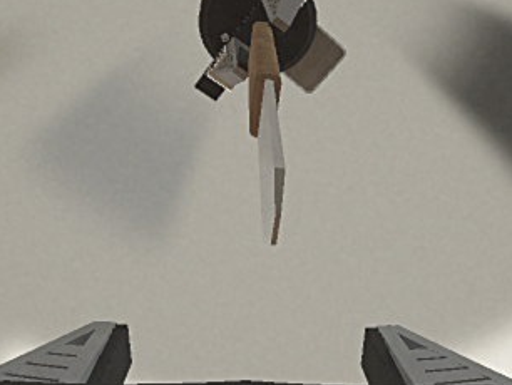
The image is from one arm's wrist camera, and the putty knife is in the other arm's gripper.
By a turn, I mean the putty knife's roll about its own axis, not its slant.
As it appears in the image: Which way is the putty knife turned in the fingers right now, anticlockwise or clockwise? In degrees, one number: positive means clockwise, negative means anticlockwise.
-31
